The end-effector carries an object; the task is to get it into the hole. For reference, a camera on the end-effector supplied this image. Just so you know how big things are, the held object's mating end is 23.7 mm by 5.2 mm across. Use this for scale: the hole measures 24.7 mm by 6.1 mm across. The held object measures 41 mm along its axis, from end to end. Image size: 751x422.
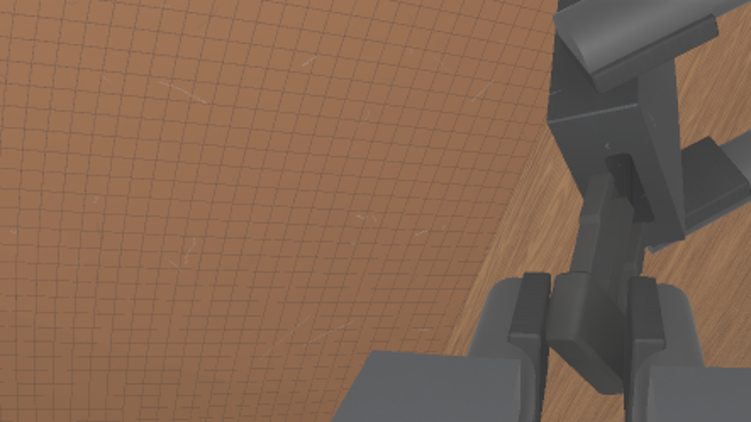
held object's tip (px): (620, 202)
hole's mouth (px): (630, 190)
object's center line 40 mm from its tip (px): (588, 362)
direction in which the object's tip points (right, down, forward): [0.21, -0.80, 0.56]
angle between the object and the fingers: 40°
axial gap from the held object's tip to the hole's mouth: 4 mm
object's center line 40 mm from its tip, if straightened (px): (617, 356)
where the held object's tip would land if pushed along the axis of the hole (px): (620, 190)

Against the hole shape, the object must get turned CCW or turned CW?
CW

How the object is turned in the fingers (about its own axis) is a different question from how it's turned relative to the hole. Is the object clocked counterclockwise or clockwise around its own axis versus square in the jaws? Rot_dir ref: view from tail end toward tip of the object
counterclockwise

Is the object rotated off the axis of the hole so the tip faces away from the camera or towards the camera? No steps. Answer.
towards

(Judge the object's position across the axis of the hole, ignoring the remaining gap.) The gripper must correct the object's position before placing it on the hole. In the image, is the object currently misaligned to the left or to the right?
To the left

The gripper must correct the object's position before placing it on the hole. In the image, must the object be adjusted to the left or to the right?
To the right

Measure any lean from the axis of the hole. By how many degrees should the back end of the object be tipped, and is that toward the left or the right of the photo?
8°, toward the right.

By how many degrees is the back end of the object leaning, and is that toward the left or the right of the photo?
8°, toward the left.
